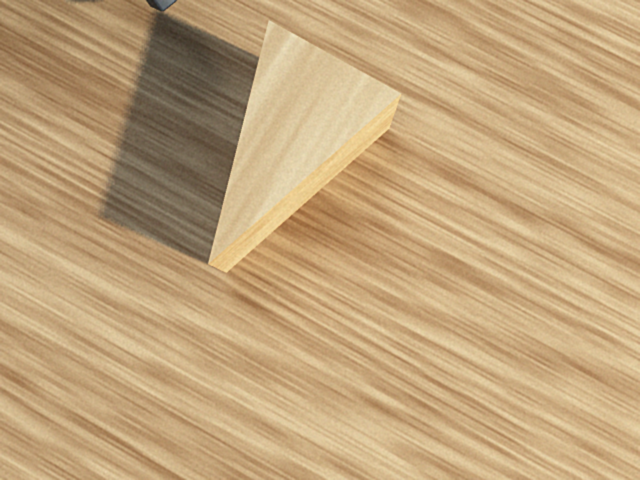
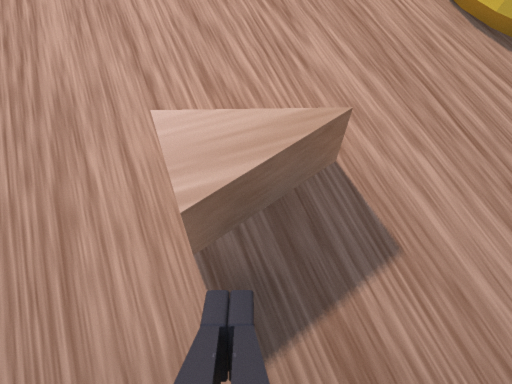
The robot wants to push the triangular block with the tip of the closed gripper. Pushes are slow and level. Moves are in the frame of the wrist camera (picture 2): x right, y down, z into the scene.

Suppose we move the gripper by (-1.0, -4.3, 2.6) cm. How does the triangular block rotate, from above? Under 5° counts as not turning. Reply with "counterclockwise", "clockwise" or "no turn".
clockwise

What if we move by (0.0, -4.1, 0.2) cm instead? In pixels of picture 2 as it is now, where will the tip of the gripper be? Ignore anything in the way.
(230, 186)

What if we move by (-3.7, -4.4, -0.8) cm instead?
(101, 174)

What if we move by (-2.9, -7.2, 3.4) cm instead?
(164, 109)
